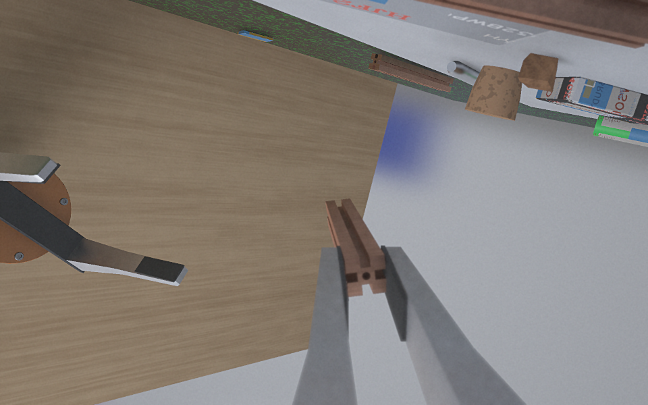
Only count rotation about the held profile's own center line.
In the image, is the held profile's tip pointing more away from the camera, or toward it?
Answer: Away

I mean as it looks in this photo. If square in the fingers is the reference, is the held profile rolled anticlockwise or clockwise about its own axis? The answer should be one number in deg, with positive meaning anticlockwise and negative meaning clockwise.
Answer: 6

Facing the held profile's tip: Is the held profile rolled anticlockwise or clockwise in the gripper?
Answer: Clockwise
